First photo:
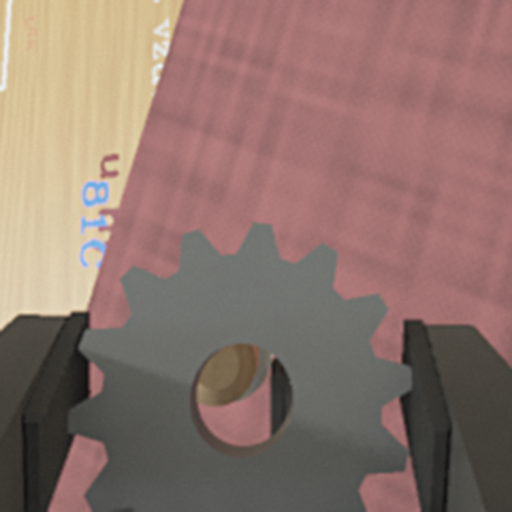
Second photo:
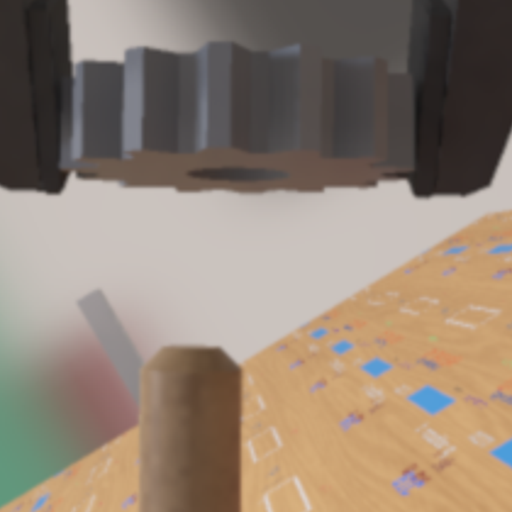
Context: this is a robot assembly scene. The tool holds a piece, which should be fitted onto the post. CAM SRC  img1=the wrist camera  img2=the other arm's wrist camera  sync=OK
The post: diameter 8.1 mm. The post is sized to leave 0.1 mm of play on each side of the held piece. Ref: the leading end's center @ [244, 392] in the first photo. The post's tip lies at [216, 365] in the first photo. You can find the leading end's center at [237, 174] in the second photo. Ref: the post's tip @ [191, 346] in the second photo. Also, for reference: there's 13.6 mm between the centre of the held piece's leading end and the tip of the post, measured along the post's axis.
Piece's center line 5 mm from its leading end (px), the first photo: [242, 397]
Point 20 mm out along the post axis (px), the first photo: [199, 380]
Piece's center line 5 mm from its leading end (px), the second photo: [238, 111]
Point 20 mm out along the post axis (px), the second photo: [195, 97]
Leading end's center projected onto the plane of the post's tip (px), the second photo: [235, 348]
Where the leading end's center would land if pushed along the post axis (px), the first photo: [249, 380]
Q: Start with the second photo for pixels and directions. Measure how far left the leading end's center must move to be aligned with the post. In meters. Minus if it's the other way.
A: +0.0035
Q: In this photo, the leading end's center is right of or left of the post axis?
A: Right
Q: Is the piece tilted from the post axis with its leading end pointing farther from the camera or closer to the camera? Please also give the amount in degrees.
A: Closer, 1°
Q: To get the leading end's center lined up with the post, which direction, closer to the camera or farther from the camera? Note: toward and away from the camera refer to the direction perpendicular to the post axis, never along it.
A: Farther
